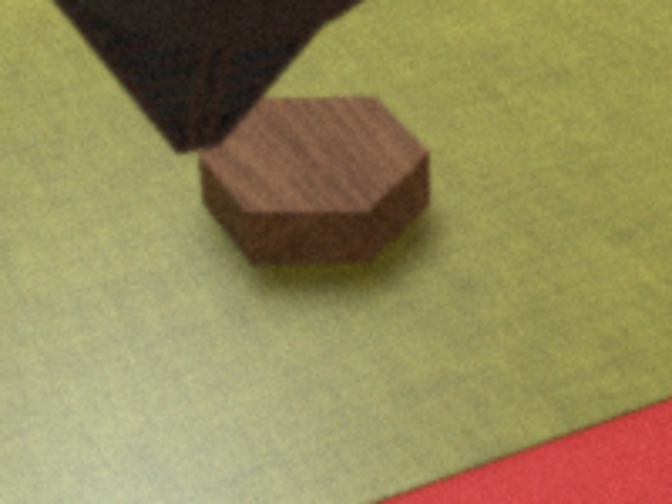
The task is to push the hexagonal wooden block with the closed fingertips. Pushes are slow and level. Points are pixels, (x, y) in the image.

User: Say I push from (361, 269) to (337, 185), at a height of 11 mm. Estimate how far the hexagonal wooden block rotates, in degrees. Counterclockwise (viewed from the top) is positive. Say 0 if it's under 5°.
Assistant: 16
